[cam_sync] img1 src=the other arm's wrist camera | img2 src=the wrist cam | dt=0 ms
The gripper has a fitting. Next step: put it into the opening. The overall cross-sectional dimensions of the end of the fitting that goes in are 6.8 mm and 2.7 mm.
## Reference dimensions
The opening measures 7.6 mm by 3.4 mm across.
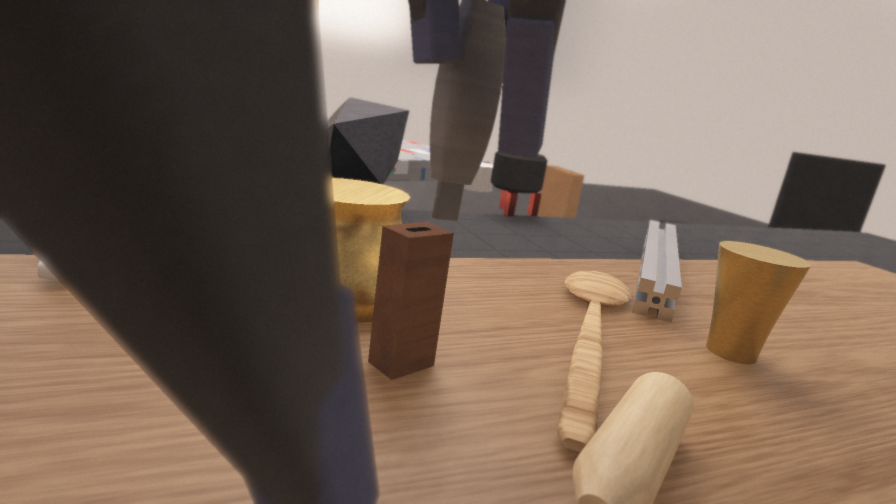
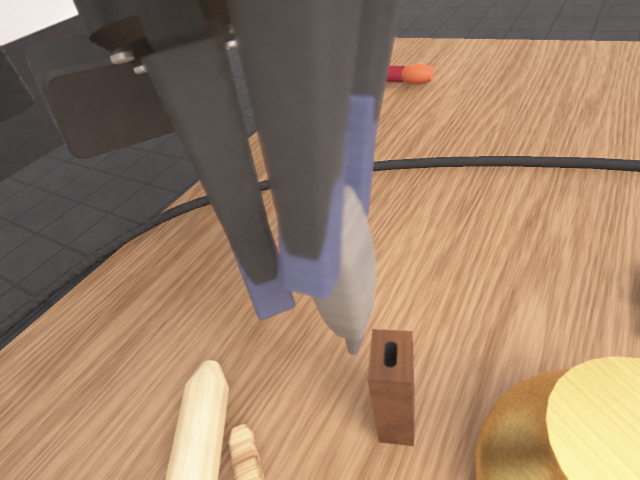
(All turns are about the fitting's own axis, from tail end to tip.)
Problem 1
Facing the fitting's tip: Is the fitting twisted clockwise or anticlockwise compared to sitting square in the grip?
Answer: anticlockwise

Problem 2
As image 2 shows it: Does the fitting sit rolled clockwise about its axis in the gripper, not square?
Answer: yes
